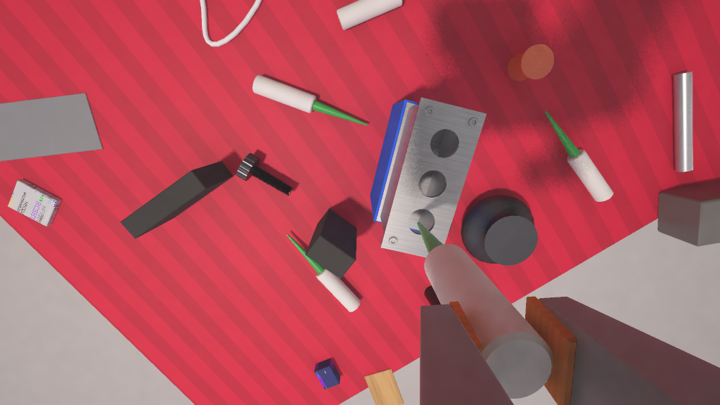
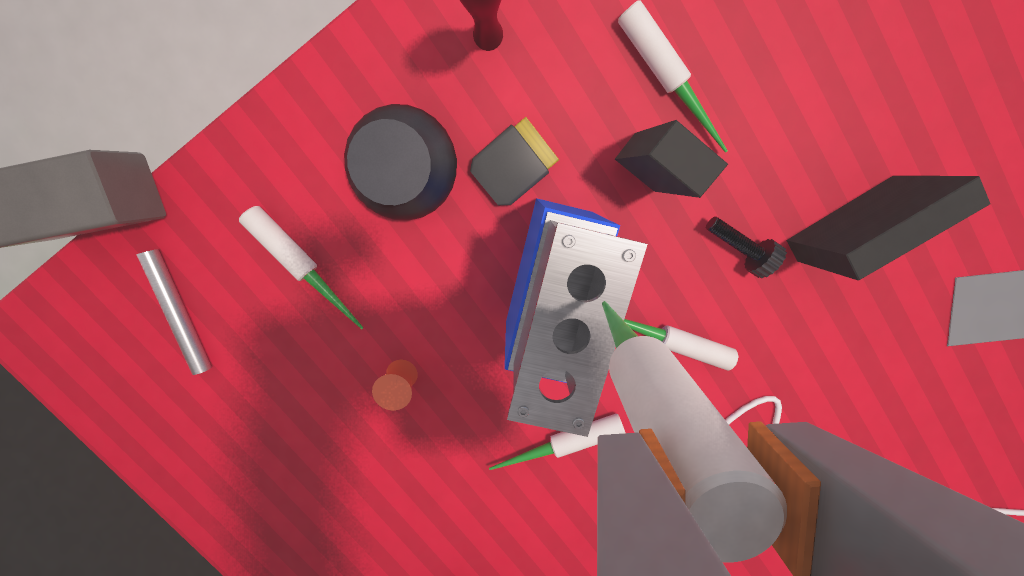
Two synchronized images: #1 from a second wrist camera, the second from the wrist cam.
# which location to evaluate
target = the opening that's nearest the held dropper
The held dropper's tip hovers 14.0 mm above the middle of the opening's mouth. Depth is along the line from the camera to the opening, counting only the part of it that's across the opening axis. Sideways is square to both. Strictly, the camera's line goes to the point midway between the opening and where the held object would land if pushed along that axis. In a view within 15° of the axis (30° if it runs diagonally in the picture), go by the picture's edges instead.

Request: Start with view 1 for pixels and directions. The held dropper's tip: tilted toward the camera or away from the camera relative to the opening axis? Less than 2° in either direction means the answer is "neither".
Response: neither
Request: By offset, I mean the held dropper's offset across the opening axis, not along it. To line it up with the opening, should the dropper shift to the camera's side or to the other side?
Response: the other side
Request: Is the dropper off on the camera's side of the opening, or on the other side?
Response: the camera's side
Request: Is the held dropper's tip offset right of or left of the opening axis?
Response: Left
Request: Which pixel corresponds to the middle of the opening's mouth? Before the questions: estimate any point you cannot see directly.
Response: [421, 222]
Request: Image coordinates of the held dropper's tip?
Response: [418, 223]
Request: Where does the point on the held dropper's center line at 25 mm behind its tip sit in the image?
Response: [430, 240]
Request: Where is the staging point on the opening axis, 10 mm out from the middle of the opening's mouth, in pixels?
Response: [425, 228]
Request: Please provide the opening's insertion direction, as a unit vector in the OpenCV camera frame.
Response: [0.00, -0.25, 0.97]
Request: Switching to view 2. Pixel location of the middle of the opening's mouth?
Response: [586, 283]
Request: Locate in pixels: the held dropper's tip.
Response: [604, 303]
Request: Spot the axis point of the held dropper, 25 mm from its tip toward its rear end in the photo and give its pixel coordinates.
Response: [619, 329]
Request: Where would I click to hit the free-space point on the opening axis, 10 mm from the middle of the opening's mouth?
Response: [590, 290]
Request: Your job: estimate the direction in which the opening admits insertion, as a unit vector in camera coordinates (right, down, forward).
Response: [0.00, -0.24, 0.97]
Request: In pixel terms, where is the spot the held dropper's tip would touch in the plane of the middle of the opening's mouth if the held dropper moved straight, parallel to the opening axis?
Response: [597, 293]
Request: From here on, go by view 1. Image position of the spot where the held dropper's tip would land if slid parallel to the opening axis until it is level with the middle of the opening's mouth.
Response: [414, 215]
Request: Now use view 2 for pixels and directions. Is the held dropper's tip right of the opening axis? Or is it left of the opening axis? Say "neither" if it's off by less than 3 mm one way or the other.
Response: Right
